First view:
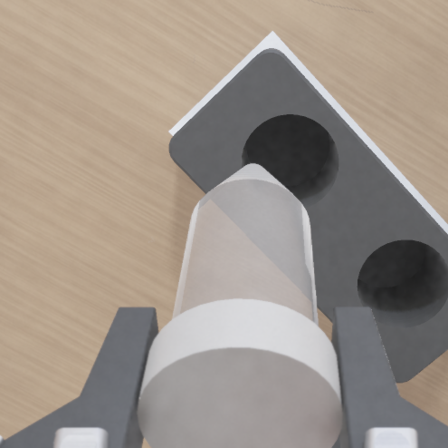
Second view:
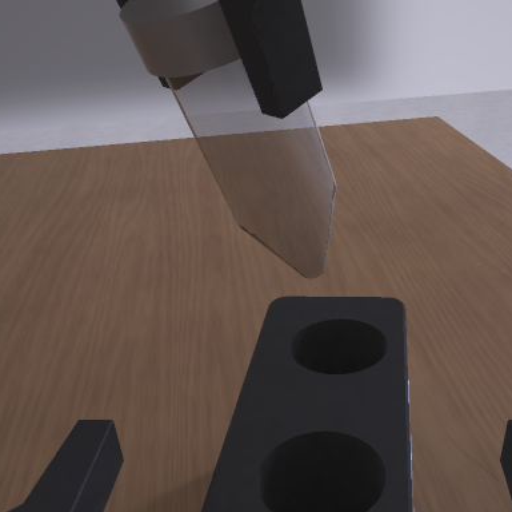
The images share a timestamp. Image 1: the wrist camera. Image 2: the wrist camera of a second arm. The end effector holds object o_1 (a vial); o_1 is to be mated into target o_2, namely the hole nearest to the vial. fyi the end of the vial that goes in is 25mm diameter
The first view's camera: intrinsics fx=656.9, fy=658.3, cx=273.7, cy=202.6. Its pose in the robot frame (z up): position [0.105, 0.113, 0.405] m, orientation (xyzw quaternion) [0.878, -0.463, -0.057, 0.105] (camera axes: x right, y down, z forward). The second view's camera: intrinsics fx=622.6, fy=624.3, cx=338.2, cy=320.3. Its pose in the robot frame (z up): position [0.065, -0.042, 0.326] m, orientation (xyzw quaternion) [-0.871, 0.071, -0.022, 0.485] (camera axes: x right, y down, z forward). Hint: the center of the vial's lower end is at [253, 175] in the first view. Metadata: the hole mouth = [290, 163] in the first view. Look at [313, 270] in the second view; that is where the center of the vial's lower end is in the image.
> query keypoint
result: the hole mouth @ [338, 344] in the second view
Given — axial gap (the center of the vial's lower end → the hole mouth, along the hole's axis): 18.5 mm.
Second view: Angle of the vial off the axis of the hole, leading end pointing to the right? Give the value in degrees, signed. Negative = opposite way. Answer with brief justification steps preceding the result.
Leading end at [313, 270]
50 mm back along its center line: [239, 88]
If it were straight, that would be at [301, 61]
The difference has a component of 60.5 px to the left
At about 4.82 px/mm, that's 60.5 / 4.82 = 12.6 mm
Its tail end leans asin(12.6 / 50) = 15° that way, so its leading end points to the right
Answer: 15

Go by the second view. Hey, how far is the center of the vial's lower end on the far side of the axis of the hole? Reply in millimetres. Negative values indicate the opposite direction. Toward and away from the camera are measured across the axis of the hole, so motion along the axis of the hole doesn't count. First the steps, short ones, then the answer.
Leading end at [313, 270], hole at [338, 344]
Gap along the axis ≈ 18.5 mm
Pushed straight in, it lands at [317, 330]
Its miss has a component of 15.0 px further from the camera
Scale that way ≈ 2.06 px/mm
Offset = 15.0 / 2.06 = 7.3 mm
Answer: 7.3

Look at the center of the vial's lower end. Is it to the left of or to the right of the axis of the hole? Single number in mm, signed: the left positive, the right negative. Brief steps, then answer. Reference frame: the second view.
Leading end at [313, 270], hole at [338, 344]
Gap along the axis ≈ 18.5 mm
Pushed straight in, it lands at [317, 330]
Its miss has a component of 20.4 px to the left
Scale that way ≈ 3.74 px/mm
Offset = 20.4 / 3.74 = 5.5 mm
Answer: 5.5

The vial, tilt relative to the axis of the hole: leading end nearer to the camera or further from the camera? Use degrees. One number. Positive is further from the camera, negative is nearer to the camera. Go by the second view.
13
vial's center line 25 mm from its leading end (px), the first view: [249, 237]
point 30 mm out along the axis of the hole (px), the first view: [292, 188]
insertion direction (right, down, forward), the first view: [0.00, -0.24, 0.97]
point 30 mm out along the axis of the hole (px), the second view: [334, 239]
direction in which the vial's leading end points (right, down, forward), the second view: [0.27, 0.67, 0.69]
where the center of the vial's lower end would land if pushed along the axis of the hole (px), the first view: [255, 161]
